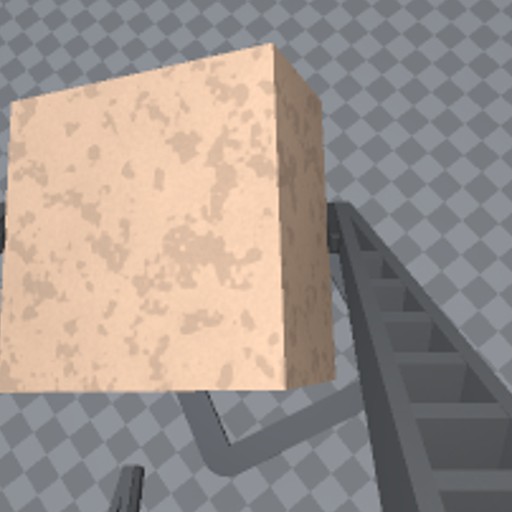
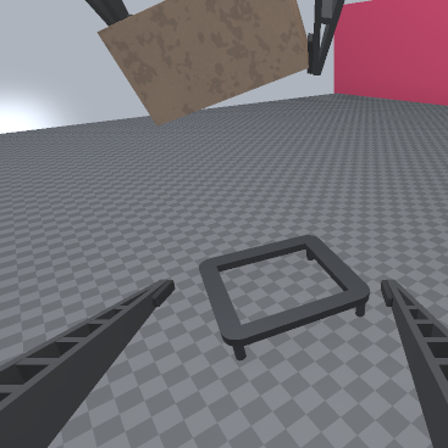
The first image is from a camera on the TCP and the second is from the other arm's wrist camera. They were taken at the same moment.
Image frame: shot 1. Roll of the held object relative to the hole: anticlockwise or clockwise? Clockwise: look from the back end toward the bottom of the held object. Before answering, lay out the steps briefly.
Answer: Across its bottom, its midline runs from (200, 122) to (203, 381)
Matched to the hole, that would run from (154, 142) to (257, 367)
So it's rolled about 25° clockwise
=> Clockwise
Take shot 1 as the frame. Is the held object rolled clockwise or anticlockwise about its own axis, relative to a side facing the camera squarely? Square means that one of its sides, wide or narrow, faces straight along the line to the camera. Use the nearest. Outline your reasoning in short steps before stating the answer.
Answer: Across its bottom, its midline runs from (200, 122) to (203, 381)
Square to the camera, that would run from (239, 122) to (164, 374)
So it's rolled about 20° anticlockwise
=> Anticlockwise
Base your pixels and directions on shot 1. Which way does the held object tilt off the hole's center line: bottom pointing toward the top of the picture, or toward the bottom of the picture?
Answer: Up
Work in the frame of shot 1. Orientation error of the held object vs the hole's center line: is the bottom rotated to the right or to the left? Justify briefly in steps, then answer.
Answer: Bottom at (202, 246)
20 mm back along its center line: (149, 231)
If it were straight, that would be at (179, 214)
The difference has a component of 30.9 px to the left
At about 5.54 px/mm, that's 30.9 / 5.54 = 5.6 mm
Its back end leans asin(5.6 / 20) = 16° that way, so its bottom points to the right
=> Right
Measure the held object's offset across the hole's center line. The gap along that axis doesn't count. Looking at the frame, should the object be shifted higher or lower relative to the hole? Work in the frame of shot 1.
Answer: Lower
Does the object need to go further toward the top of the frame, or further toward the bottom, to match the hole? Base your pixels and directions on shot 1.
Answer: Further toward the bottom
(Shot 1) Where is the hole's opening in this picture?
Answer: (269, 330)
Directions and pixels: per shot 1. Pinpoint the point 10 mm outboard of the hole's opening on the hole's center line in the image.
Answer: (266, 325)
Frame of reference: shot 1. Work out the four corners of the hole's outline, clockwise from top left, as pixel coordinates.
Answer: (164, 295), (305, 226), (381, 368), (228, 445)
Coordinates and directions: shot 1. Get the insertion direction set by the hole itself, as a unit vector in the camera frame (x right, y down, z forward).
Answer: [0.10, 0.31, 0.94]
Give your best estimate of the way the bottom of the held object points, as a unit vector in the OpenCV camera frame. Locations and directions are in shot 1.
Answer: [0.38, 0.17, 0.91]
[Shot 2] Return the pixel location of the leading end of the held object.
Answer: (241, 79)
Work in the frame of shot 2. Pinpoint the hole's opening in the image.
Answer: (278, 277)
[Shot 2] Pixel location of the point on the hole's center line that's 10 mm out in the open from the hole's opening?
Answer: (276, 261)
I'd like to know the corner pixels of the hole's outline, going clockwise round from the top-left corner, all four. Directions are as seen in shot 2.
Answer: (216, 266), (305, 243), (348, 289), (241, 324)
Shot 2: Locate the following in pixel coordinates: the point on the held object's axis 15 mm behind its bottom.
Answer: (221, 31)
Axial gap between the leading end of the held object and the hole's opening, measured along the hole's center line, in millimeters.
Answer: 89.9 mm
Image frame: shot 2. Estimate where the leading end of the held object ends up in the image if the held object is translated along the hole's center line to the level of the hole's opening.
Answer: (270, 273)
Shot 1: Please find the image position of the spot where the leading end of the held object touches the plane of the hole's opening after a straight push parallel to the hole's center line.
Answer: (255, 320)
